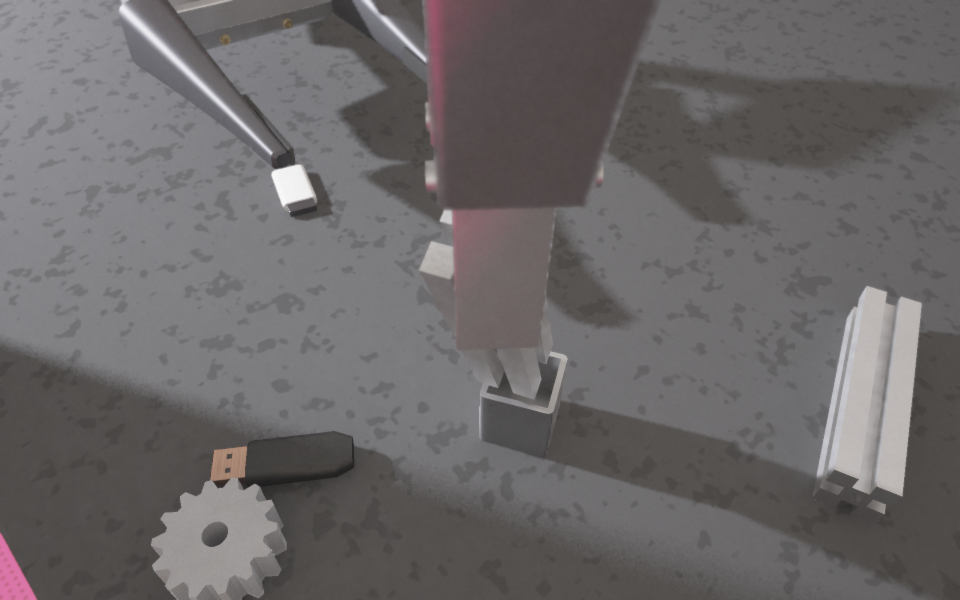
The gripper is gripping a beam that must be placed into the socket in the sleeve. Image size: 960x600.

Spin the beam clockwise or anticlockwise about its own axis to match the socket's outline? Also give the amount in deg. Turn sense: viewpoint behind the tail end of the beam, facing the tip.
5 deg anticlockwise

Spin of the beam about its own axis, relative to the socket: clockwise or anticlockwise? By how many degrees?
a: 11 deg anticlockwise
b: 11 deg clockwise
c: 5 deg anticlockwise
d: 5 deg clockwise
d

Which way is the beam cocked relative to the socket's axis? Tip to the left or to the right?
Right

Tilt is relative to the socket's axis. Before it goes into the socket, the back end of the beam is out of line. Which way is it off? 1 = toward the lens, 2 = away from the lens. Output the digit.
1

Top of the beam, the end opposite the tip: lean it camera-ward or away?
Away

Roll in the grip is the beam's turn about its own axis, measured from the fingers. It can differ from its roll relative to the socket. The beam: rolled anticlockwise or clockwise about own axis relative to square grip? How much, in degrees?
26 deg clockwise

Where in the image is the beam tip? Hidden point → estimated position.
[515, 362]

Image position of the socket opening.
[524, 375]

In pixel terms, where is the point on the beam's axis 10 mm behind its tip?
[512, 353]

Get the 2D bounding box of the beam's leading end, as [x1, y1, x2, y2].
[477, 327, 553, 399]

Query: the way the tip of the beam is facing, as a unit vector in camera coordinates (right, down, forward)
[0.15, 0.40, 0.91]

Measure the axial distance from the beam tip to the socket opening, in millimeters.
5.8

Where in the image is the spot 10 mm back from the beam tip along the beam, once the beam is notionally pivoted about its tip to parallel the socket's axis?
[516, 344]

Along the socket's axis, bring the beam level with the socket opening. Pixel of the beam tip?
[514, 372]
